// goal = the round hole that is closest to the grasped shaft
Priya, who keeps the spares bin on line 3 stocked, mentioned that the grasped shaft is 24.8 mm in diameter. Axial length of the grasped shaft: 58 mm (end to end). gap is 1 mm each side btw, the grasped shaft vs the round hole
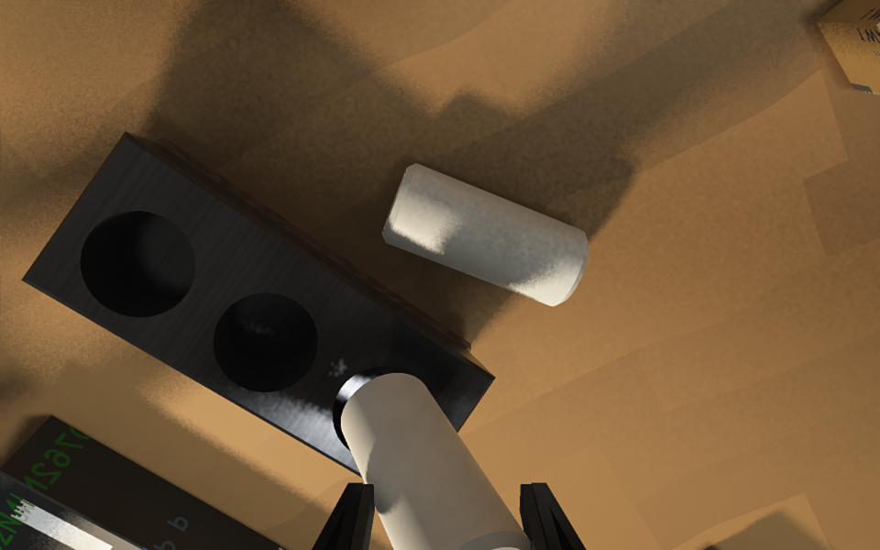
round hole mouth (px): (381,413)
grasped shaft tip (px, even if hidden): (384,408)
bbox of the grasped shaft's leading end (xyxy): [346, 375, 419, 439]
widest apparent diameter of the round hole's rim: 98 px
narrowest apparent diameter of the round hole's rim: 91 px
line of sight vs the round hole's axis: 20 degrees
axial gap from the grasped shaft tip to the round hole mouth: 6 mm
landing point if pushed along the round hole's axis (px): (381,401)
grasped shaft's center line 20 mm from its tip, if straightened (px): (393,435)
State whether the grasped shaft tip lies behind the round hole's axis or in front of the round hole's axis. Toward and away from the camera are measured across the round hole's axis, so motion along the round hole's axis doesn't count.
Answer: in front
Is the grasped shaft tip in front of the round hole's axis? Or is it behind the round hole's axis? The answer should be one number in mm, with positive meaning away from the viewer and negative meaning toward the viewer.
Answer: -3
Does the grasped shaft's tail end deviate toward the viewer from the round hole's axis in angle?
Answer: no
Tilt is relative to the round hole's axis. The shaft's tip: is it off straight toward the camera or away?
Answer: Toward, by 22°.
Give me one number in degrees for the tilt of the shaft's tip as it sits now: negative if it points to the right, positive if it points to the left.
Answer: +7°
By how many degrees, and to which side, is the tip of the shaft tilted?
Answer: 7° to the left
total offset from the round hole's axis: 3 mm
